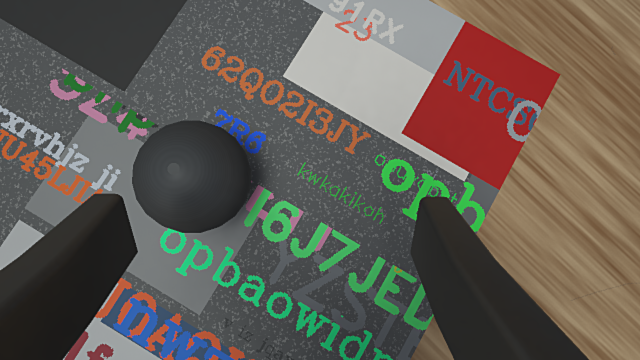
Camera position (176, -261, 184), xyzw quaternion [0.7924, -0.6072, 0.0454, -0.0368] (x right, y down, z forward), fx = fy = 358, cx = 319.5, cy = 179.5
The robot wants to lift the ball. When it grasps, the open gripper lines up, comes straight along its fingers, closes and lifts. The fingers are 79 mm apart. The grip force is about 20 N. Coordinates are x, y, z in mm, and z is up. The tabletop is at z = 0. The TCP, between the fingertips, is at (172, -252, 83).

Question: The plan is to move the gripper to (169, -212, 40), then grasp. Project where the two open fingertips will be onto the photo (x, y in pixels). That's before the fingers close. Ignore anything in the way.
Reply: (85, 205) and (286, 206)

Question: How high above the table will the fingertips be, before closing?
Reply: 40 mm

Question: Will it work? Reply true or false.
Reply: false
